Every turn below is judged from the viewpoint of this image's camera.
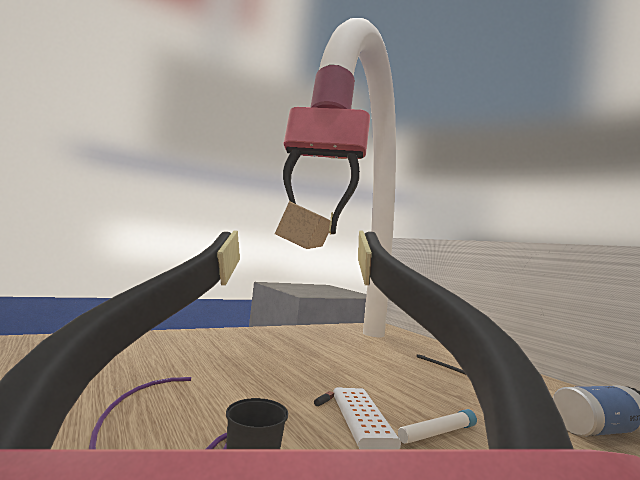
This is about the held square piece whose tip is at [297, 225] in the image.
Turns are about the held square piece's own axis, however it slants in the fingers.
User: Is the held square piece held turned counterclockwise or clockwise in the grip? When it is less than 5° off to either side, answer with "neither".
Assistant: Clockwise

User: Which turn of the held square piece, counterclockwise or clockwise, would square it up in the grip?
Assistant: Counterclockwise
